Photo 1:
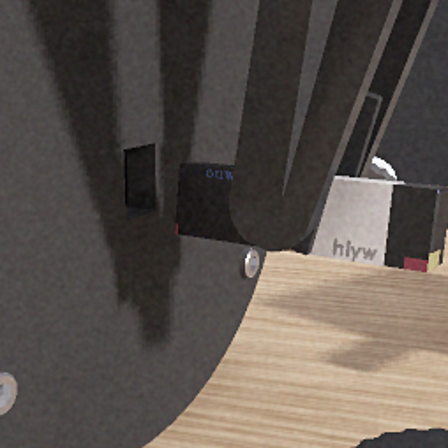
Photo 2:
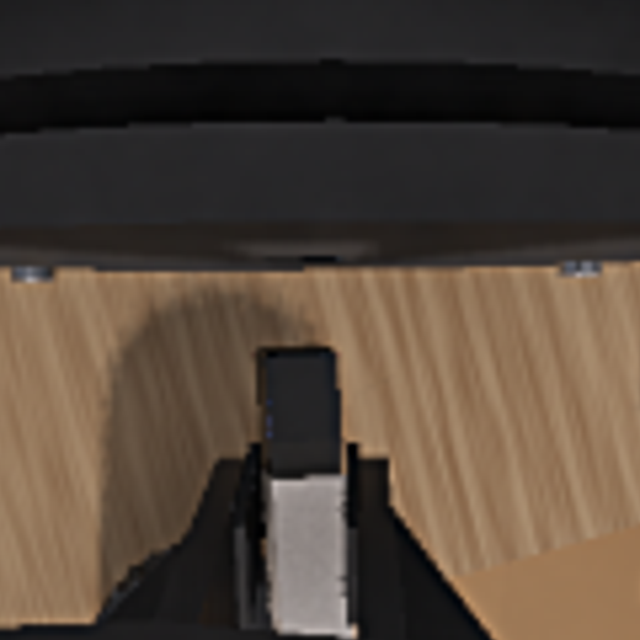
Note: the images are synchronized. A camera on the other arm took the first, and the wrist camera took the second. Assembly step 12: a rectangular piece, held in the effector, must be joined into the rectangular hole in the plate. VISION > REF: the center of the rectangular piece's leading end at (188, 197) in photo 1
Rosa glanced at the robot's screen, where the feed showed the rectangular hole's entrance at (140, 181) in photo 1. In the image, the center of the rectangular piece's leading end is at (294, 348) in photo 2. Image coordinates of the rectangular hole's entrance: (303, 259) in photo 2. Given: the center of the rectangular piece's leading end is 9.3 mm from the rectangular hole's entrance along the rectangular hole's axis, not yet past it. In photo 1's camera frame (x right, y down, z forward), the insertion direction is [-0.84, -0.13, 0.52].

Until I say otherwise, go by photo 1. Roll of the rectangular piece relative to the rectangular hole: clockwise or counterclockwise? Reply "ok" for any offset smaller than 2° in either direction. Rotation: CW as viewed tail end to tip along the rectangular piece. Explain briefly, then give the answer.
Across its tip, its midline runs from (186, 231) to (191, 162)
Matched to the rectangular hole, that would run from (188, 230) to (189, 162)
So it's rolled about 7° clockwise
=> Clockwise
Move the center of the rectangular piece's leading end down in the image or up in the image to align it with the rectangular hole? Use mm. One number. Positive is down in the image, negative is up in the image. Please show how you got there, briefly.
Tip at (188, 197), rectangular hole at (140, 181)
Gap along the axis ≈ 9.3 mm
Pushed straight in, it lands at (137, 191)
Its miss has a component of 10.5 px down in the image
Scale that way ≈ 6.52 px/mm
Offset = 10.5 / 6.52 = 1.6 mm
=> -1.6
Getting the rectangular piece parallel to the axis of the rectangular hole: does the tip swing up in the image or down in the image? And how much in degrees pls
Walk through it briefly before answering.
Tip at (188, 197)
30 mm back along its center line: (392, 222)
If it were straight, that would be at (390, 219)
The difference has a component of 3.0 px down in the image
At about 7.85 px/mm, that's 3.0 / 7.85 = 0.4 mm
Its tail end leans asin(0.4 / 30) = 1° that way, so its tip points up in the image
=> Down, 1°
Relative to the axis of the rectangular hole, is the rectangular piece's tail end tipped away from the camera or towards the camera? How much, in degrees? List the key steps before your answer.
If it were straight, the rectangular piece would be seen about 59° from end-on
It's seen about 61° from end-on
Its tail end leans 61 - 59 = 2° away from the camera, so its tip points towards the camera
=> Away, 2°
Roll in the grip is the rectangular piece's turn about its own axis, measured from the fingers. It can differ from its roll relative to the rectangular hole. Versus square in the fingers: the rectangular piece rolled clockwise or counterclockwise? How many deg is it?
Clockwise, 11°
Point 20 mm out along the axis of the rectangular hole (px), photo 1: (257, 193)
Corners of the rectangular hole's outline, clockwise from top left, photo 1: (123, 149), (154, 143), (156, 210), (126, 220)
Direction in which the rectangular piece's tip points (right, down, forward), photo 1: [-0.87, -0.14, 0.48]
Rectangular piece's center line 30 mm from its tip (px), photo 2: (311, 623)
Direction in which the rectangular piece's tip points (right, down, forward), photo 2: [-0.05, -1.00, 0.02]
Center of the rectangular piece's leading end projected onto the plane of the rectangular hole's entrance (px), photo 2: (293, 259)
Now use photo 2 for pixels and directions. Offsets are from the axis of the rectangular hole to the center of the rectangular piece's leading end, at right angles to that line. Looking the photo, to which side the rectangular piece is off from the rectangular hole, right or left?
Left
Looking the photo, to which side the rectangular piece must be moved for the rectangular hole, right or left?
Right
